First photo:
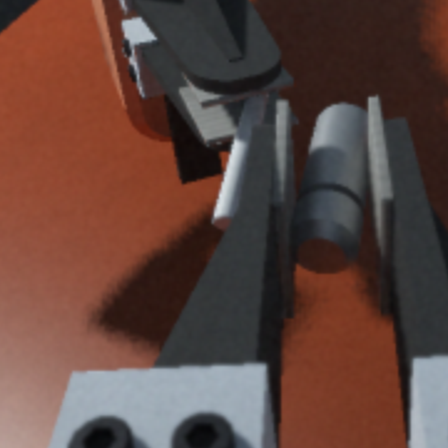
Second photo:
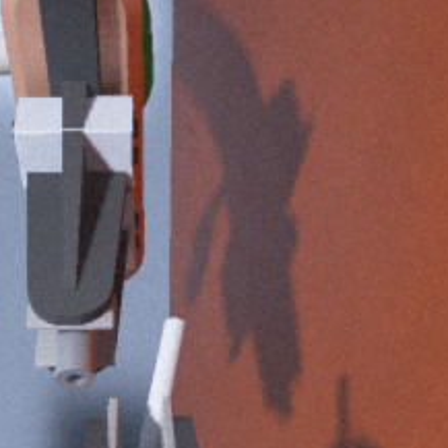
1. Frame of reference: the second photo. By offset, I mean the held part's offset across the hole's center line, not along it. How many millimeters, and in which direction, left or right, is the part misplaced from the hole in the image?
22.5 mm, right
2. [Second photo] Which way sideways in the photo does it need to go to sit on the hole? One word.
left
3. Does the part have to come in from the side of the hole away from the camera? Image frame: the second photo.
No
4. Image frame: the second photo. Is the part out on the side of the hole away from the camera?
No
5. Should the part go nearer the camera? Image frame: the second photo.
No
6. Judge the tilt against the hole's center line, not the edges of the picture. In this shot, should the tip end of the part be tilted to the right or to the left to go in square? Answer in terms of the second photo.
It should be tilted to the left.
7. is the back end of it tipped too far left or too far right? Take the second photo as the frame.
left
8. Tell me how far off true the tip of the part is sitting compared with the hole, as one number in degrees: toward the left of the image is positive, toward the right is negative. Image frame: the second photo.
-12°
